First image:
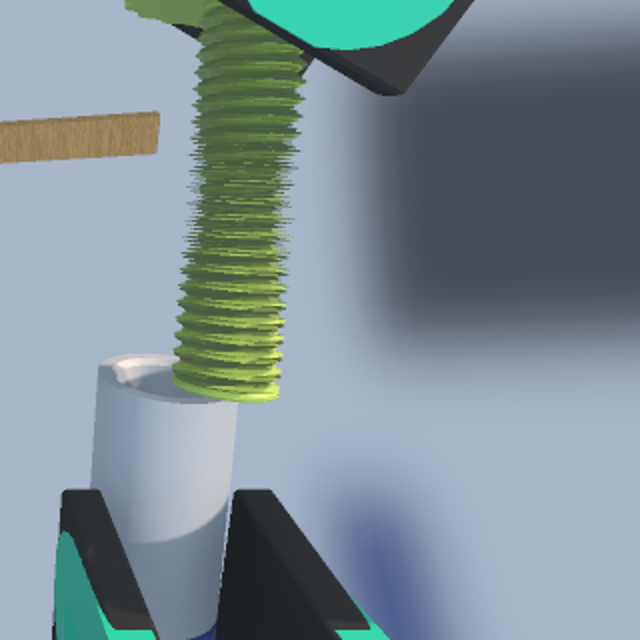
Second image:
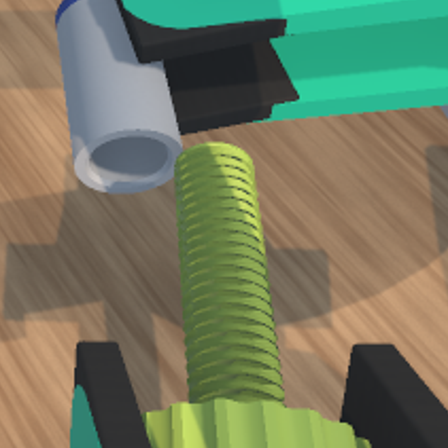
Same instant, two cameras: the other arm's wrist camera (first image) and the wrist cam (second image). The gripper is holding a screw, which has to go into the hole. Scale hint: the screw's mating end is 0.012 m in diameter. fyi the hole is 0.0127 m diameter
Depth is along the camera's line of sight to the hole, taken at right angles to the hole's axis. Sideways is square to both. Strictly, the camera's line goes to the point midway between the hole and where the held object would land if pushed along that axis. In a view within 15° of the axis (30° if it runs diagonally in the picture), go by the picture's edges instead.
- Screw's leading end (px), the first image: (223, 389)
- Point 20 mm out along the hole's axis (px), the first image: (179, 227)
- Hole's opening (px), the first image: (167, 376)
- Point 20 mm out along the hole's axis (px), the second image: (149, 272)
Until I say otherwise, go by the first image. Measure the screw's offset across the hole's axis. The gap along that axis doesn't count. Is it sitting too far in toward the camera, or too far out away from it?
Too far in toward the camera
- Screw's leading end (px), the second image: (212, 164)
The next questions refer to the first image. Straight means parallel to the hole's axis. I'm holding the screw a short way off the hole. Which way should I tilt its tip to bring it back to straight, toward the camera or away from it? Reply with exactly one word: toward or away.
away
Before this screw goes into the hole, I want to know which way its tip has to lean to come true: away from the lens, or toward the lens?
Away from the lens
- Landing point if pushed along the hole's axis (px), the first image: (221, 417)
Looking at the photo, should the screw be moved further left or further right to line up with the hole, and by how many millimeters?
Further left, 6.6 mm
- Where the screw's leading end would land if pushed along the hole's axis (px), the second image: (208, 147)
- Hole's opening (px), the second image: (128, 163)
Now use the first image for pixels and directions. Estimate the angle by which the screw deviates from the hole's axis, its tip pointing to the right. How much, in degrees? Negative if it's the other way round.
0
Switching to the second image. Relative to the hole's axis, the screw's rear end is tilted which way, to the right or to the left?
Left
